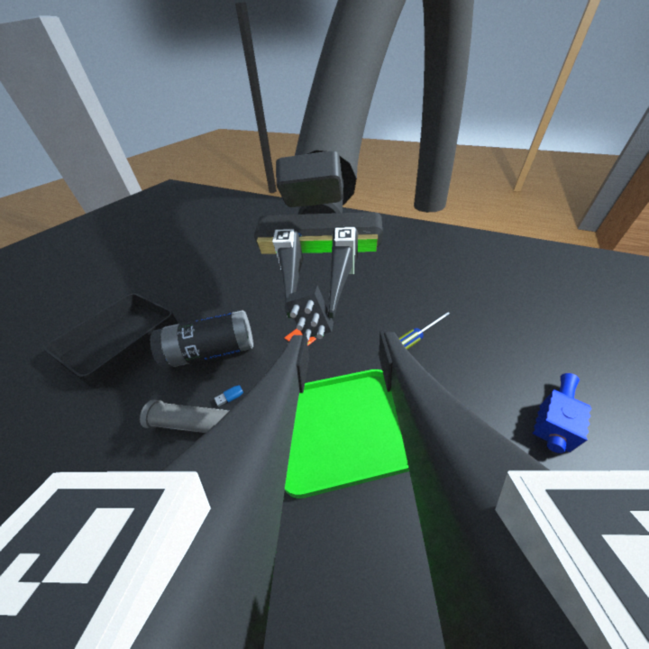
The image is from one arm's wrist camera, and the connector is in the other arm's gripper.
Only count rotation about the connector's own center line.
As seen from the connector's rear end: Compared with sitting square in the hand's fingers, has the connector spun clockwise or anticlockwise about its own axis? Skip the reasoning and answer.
clockwise

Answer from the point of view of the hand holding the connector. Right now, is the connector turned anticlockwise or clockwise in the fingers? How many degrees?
clockwise, 18°

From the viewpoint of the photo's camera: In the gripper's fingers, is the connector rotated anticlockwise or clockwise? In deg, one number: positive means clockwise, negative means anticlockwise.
-18
